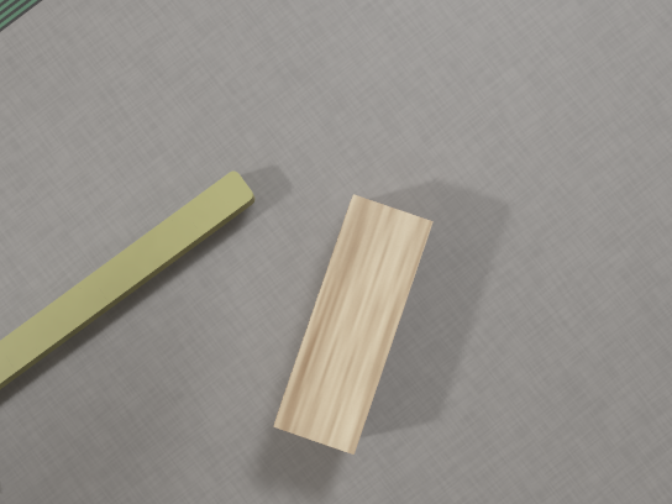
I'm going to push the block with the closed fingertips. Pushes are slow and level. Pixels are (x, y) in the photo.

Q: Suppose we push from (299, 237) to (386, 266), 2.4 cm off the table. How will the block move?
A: It slides, and turns clockwise by about 25° (seen from above).
